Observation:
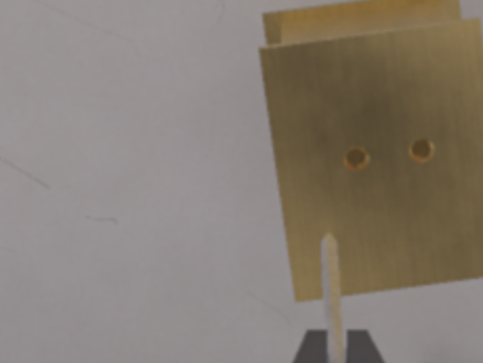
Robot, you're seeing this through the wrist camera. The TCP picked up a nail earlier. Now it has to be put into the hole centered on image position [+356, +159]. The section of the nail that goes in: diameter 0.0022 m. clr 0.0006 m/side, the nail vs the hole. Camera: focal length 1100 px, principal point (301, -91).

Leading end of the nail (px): (328, 233)
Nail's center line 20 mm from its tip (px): (332, 303)
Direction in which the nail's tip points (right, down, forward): [0.00, -0.15, 0.99]
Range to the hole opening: 18.9 cm
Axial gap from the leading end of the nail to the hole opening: 24.5 mm
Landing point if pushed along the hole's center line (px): (323, 170)
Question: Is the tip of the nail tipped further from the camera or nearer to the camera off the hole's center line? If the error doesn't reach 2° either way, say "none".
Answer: none
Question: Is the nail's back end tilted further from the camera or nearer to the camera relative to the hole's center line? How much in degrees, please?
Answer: Further, 0.8°
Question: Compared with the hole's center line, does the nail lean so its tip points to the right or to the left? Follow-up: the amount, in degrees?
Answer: Right, 0.8°
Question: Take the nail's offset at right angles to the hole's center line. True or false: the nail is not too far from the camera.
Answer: False
